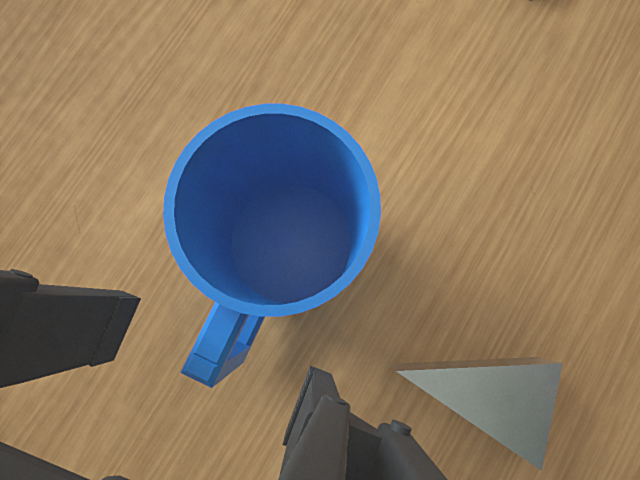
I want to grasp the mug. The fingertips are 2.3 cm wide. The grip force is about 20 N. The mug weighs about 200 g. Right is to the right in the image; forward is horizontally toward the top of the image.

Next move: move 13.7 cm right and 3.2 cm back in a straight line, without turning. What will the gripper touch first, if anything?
The mug
